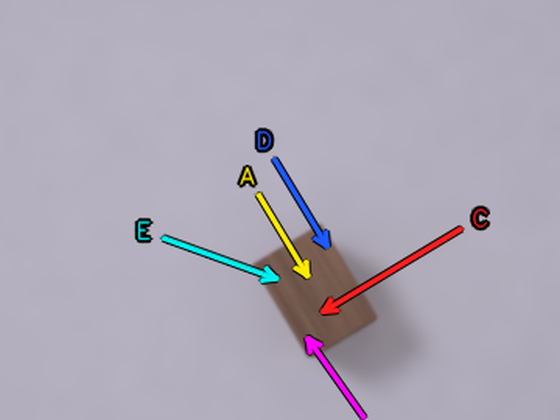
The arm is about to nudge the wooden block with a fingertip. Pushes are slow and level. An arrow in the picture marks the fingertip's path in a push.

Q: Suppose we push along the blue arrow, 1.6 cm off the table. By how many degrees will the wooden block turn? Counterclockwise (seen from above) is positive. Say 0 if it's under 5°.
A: -28

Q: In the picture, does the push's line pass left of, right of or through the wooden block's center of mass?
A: Right of it

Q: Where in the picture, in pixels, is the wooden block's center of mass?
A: (318, 294)

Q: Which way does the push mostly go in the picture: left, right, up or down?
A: down

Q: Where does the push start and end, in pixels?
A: From (274, 159) to (326, 245)
